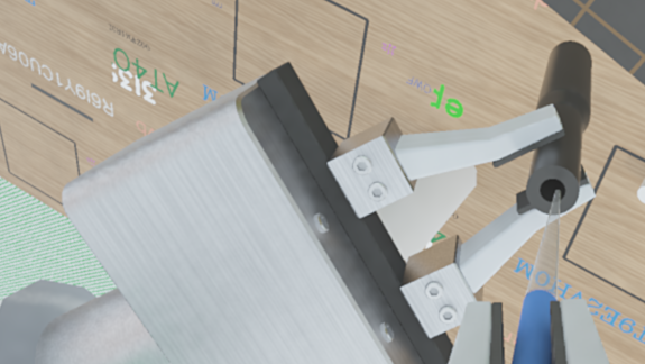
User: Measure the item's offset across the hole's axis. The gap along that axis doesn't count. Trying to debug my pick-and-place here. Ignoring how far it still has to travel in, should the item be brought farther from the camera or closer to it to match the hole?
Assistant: Farther
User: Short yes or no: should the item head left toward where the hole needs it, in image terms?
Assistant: Yes
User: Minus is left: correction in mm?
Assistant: -1 mm
